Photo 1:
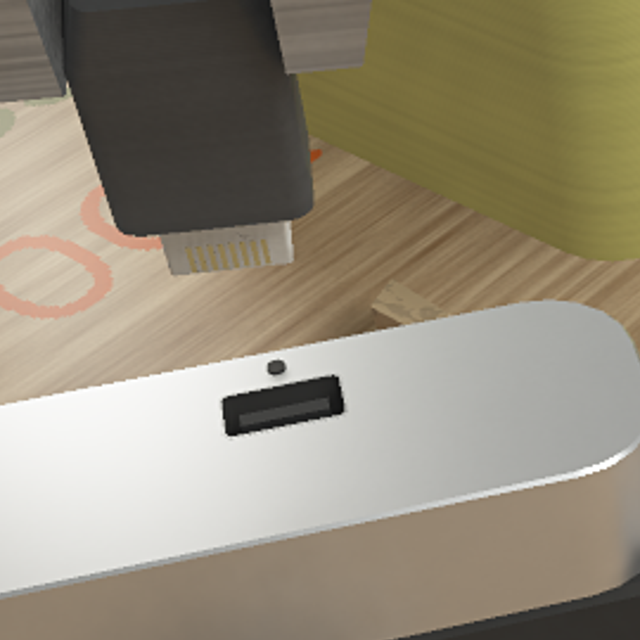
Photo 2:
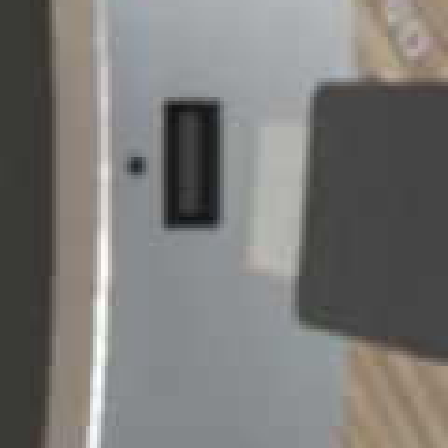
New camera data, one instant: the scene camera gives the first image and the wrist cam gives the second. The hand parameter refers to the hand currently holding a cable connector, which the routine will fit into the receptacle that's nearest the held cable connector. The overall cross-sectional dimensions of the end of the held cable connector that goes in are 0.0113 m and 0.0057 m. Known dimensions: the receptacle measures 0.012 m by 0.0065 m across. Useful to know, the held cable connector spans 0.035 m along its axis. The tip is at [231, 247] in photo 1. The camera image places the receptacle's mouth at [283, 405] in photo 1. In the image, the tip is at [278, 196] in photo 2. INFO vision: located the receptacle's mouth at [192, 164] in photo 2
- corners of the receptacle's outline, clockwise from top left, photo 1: [220, 397], [338, 374], [346, 413], [226, 438]
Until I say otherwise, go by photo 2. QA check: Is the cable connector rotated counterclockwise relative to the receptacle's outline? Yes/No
No
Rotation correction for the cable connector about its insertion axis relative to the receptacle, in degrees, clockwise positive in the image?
-5.3
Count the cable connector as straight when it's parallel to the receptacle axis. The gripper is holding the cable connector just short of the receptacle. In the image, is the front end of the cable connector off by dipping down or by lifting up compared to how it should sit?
down
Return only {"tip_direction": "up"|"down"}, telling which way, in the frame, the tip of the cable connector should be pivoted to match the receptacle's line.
{"tip_direction": "up"}
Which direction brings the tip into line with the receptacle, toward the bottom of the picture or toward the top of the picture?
up
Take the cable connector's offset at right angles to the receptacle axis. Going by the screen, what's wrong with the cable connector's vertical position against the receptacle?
It's low
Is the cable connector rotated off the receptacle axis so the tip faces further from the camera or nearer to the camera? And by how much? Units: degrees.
nearer, 14.7°
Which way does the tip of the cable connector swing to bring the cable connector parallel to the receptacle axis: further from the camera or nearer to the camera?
further
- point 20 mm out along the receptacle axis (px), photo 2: [279, 183]
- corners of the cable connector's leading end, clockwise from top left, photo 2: [257, 121], [307, 126], [296, 270], [246, 268]
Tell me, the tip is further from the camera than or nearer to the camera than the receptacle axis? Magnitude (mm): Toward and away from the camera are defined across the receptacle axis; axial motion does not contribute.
0 mm
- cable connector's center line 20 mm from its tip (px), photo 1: [191, 96]
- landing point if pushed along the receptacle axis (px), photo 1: [273, 407]
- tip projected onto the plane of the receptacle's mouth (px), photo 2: [192, 175]
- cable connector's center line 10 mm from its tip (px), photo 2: [360, 207]
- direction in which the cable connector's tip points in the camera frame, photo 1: [-0.02, 0.50, 0.86]
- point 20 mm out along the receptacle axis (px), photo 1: [241, 243]
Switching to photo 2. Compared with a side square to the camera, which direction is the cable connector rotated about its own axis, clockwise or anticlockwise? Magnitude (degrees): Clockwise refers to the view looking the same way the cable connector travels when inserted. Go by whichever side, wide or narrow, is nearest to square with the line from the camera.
anticlockwise, 2.4°
